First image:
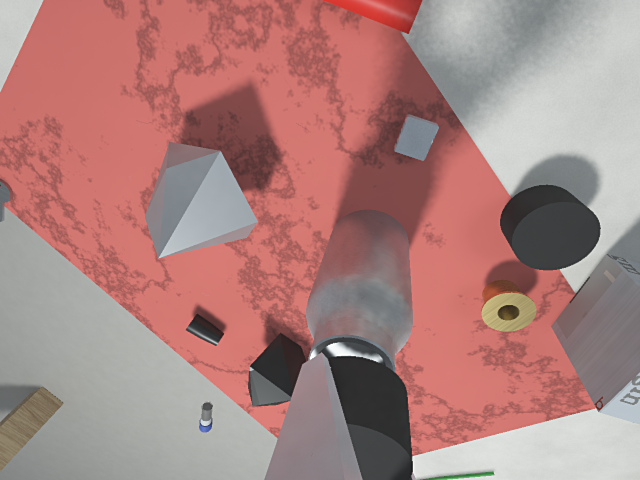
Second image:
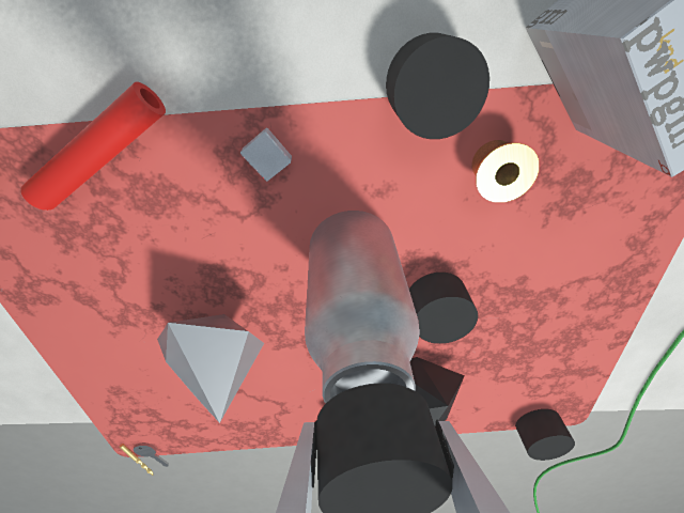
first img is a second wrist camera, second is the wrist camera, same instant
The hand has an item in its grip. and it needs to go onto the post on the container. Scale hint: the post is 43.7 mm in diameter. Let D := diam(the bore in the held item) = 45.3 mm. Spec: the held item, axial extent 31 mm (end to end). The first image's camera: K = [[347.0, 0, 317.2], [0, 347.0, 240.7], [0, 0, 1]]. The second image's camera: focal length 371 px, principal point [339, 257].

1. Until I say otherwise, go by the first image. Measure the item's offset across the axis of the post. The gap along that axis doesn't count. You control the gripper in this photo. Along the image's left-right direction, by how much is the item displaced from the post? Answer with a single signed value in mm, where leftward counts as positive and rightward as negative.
-2 mm

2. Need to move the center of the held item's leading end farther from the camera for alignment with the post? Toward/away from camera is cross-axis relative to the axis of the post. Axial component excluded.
Yes

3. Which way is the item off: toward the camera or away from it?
Toward the camera, 2 mm.
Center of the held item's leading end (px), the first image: [352, 392]
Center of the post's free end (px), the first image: [350, 368]
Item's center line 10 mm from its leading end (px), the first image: [351, 412]
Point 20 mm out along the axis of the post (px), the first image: [345, 404]
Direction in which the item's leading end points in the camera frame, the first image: [0.15, -0.50, 0.85]
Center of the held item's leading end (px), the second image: [372, 419]
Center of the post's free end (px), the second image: [369, 394]
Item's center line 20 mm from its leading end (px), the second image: [380, 467]
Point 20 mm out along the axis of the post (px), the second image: [373, 435]
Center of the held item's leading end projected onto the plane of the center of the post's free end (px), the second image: [369, 389]
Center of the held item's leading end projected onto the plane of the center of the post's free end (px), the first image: [356, 366]
